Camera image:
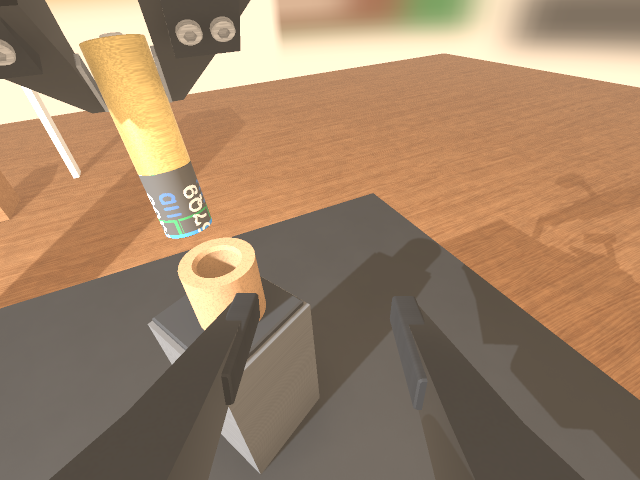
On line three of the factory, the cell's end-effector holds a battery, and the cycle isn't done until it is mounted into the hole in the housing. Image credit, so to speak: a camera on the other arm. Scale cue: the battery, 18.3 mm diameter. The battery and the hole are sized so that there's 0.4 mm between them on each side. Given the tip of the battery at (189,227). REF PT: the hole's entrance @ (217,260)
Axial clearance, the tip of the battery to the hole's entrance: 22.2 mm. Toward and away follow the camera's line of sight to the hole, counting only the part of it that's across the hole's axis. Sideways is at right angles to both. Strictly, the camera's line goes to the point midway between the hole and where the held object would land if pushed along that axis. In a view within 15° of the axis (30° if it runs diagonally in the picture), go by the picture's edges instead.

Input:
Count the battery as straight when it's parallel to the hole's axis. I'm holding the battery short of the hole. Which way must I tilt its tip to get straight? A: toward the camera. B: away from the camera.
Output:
B
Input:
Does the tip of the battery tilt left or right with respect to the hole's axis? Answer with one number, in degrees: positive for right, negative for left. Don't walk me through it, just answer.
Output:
2.2
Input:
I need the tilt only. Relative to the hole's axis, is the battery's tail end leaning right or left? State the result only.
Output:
left
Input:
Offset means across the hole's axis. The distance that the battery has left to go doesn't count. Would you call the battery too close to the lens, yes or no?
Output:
Yes
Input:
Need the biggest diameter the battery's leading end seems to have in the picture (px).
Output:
48
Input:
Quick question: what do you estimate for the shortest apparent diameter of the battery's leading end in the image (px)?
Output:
17
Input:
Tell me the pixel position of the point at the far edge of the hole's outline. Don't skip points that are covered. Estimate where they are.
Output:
(212,249)
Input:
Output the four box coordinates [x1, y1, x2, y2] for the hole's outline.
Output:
[195, 247, 238, 275]
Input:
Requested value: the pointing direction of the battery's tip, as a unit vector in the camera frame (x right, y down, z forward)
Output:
[0.16, 0.85, 0.50]
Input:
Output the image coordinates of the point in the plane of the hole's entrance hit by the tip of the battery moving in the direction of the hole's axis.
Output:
(204,268)
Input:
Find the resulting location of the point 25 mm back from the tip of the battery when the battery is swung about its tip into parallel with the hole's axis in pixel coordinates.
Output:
(168,170)
